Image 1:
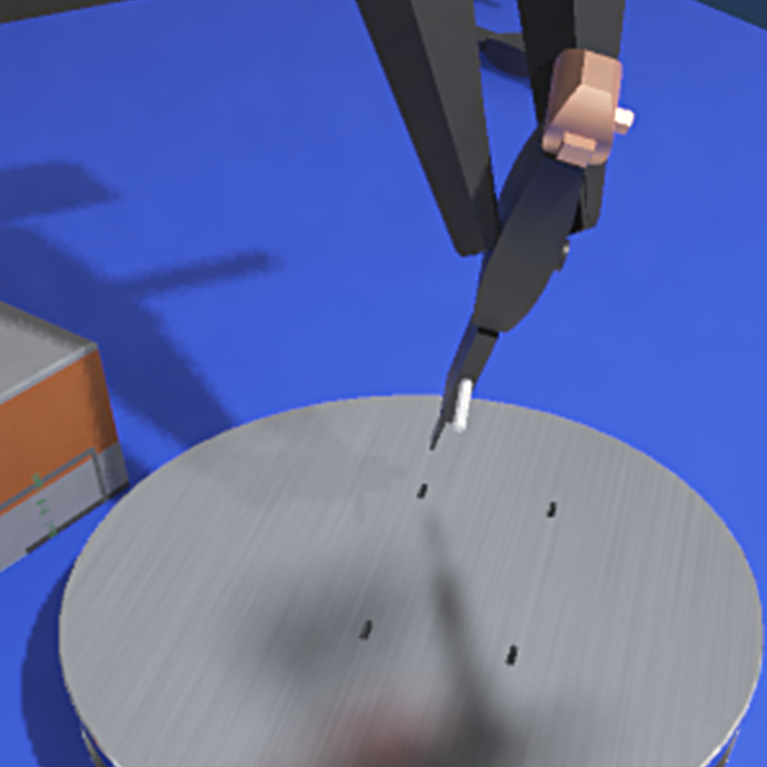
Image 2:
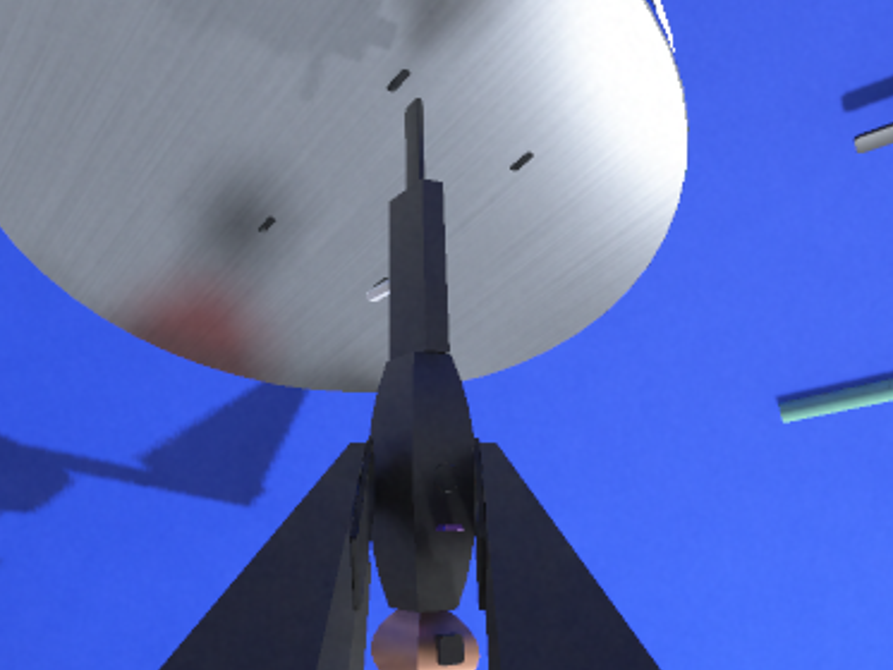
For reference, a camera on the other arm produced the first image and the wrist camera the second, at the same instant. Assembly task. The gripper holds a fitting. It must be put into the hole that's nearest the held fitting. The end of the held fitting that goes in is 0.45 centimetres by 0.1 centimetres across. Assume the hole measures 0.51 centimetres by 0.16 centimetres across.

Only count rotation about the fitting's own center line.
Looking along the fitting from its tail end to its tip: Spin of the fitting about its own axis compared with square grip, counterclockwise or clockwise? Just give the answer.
Clockwise
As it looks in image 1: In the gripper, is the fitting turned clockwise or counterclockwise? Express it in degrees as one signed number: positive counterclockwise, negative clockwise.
-30.5
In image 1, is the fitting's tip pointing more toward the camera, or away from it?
Away
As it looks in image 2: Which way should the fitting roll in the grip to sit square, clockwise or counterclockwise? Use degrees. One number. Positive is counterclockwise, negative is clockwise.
+30.5
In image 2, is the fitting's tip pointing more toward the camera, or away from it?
Away
